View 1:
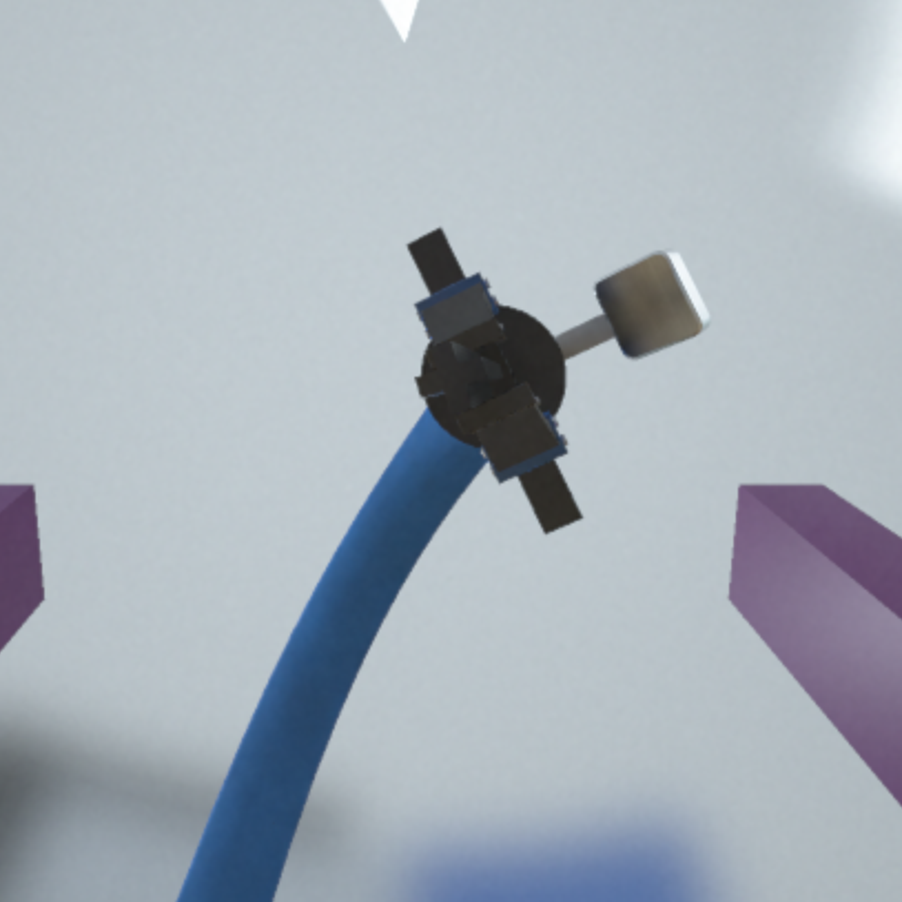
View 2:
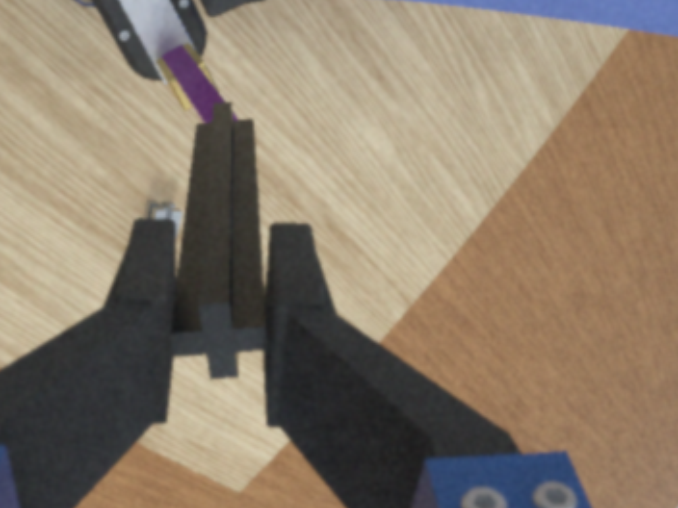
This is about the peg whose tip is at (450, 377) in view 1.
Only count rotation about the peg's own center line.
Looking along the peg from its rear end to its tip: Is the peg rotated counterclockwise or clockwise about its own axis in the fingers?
counterclockwise

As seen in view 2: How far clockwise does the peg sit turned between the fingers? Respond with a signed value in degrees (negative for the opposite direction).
-8
